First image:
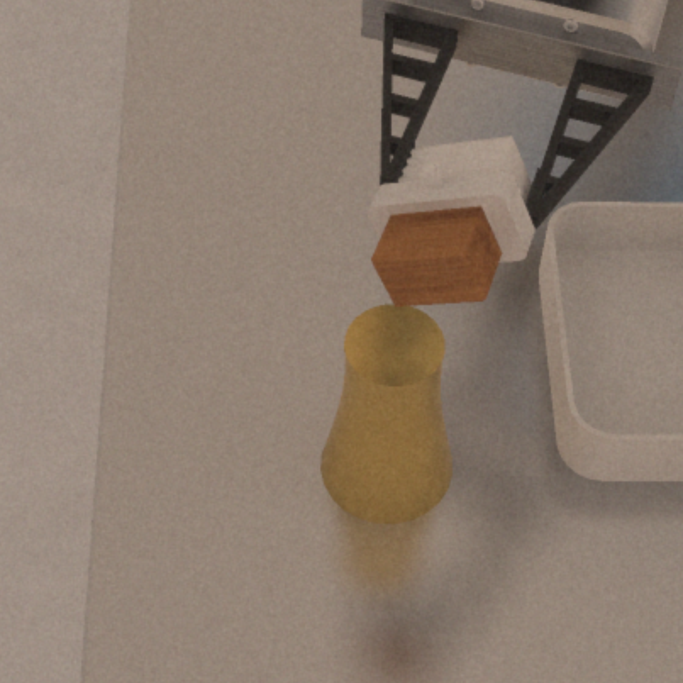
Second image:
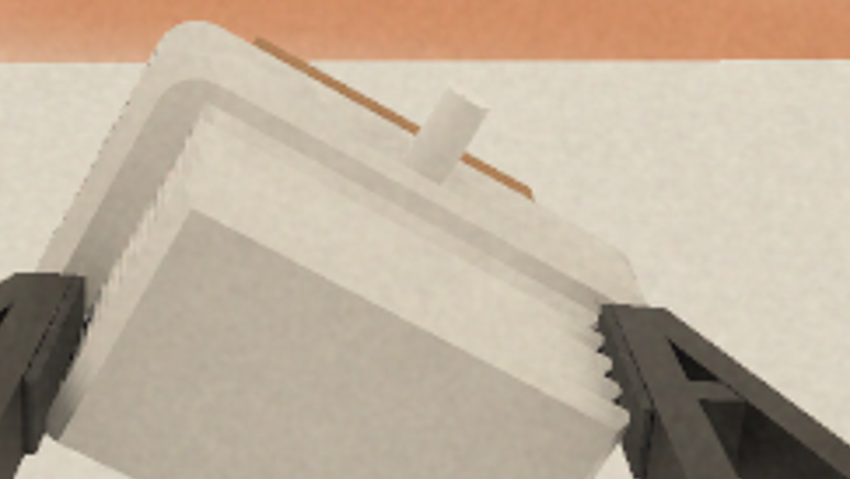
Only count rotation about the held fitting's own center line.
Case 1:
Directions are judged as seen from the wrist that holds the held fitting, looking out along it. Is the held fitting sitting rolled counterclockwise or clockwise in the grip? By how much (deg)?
26 degrees clockwise
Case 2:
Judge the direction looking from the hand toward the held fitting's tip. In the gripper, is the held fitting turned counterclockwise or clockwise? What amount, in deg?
26 degrees clockwise
